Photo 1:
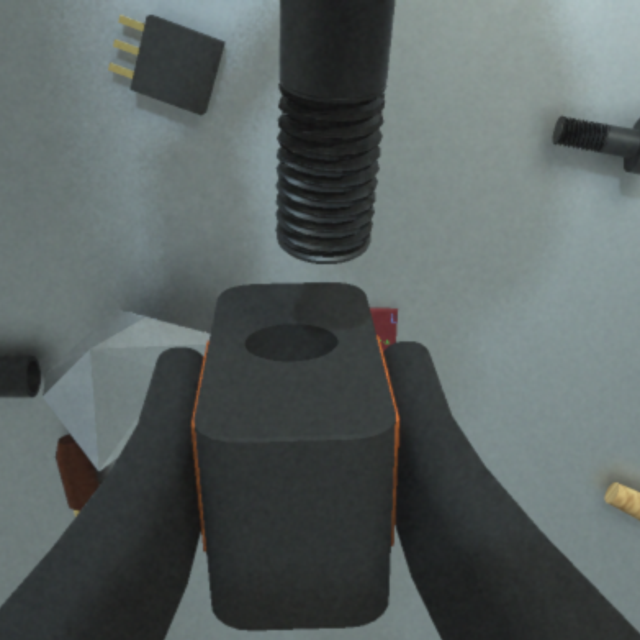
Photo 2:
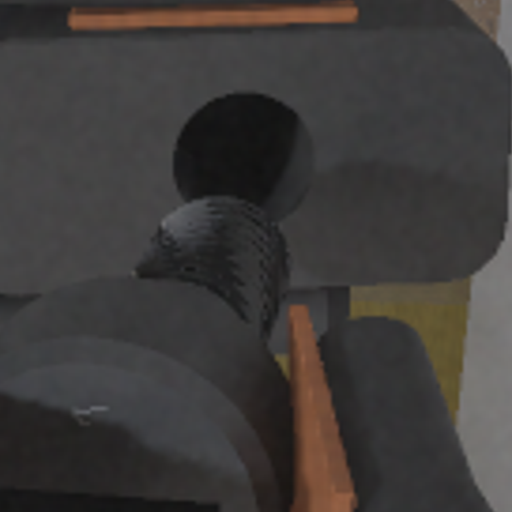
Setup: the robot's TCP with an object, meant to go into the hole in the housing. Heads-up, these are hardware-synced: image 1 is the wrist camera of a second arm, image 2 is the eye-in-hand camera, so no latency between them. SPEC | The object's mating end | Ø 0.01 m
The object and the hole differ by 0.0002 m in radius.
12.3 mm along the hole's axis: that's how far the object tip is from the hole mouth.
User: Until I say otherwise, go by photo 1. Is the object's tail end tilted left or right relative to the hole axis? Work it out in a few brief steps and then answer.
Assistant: Tip at (323, 240)
20 mm back along its center line: (335, 37)
If it were straight, that would be at (321, 26)
The difference has a component of 12.3 px right
At about 11.23 px/mm, that's 12.3 / 11.23 = 1.1 mm
Its tail end leans asin(1.1 / 20) = 3° that way, so its tip points left
Final answer: Right
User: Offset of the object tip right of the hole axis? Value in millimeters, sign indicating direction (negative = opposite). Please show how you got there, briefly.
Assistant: Tip at (323, 240), hole at (291, 341)
Gap along the axis ≈ 12.3 mm
Pushed straight in, it lands at (324, 349)
Its miss has a component of 32.7 px right
Scale that way ≈ 9.01 px/mm
Offset = 32.7 / 9.01 = 3.6 mm
Final answer: 3.6
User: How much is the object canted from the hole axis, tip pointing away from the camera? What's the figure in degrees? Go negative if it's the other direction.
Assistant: 14
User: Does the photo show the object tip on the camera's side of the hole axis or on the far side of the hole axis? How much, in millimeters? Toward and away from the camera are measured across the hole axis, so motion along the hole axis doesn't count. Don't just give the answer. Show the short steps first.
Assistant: Photo 1: tip at (323, 240), hole at (291, 341)
Photo 2: tip at (222, 261), hole at (243, 163)
Let g be the gap along the axis, d the offset away from photo 1's camera, and s the offset to the right in photo 1
s ≈ 3.6 mm
In photo 1 it looks 10.3 mm out along the axis: 0.92 g + 0.4 d - 0.01 s = 10.3
In photo 2 it looks -3.3 mm across the axis (right is positive): 0.96 d - 0.29 s = -3.3
Solving: g = 12.3 mm, d = -2.3 mm
Final answer: Camera's side, 2.3 mm
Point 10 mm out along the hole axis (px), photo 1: (288, 255)
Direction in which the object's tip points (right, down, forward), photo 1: [-0.04, 0.74, 0.67]
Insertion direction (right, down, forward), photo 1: [0.02, 0.88, 0.48]
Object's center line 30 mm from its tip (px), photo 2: (126, 454)
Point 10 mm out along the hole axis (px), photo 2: (254, 200)
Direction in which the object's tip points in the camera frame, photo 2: [0.20, -0.45, 0.87]
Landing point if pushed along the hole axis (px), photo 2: (211, 211)
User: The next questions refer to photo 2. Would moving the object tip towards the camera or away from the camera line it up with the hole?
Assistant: Towards
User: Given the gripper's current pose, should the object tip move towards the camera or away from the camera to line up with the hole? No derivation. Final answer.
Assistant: Towards
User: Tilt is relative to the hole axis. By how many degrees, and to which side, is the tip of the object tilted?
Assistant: 14° to the right
